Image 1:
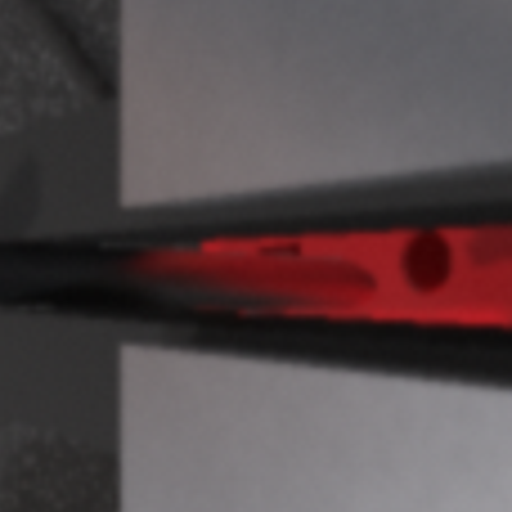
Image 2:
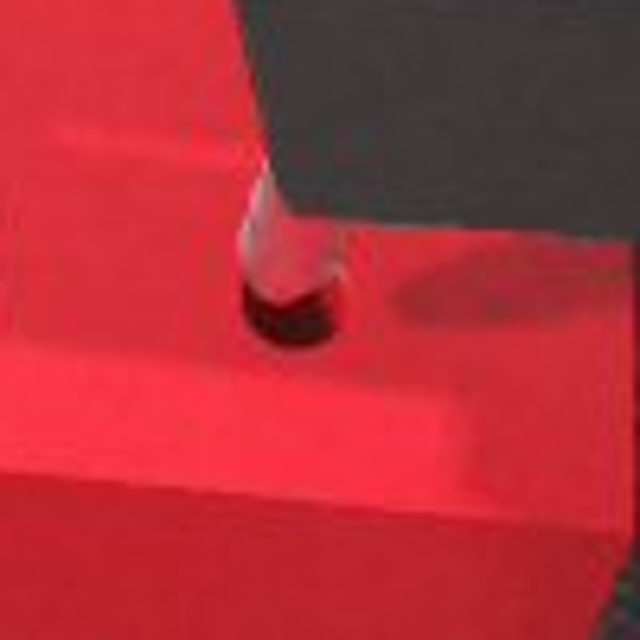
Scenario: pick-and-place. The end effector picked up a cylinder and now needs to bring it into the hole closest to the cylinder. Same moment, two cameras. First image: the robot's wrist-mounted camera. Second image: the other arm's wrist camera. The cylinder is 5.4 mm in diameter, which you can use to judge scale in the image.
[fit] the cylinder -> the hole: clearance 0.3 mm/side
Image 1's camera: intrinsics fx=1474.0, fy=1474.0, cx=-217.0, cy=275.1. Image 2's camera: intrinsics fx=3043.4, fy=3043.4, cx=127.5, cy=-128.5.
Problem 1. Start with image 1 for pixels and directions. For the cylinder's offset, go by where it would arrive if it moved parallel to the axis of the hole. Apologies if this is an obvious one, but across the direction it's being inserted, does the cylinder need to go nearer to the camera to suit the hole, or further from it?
nearer
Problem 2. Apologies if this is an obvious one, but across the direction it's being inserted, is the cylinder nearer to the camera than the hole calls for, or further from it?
further
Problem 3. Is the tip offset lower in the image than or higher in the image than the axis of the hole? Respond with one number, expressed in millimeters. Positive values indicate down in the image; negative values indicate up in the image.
3
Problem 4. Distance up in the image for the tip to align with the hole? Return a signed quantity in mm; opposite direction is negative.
3
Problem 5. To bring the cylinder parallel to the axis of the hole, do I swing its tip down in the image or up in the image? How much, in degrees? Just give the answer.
Up, 1.0°
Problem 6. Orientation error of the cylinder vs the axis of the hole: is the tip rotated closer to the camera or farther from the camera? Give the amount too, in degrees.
Farther, 5.3°
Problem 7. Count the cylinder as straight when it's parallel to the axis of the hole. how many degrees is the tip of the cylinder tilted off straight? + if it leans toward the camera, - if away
-5.3°
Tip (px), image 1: (363, 285)
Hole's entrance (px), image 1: (425, 261)
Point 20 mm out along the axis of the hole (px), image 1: (256, 257)
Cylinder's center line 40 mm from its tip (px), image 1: (20, 273)
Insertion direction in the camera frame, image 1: [0.94, 0.01, 0.35]
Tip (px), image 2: (277, 277)
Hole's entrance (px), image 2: (295, 298)
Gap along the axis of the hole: 6 mm
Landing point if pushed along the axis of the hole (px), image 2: (267, 333)
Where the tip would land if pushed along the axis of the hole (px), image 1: (415, 286)
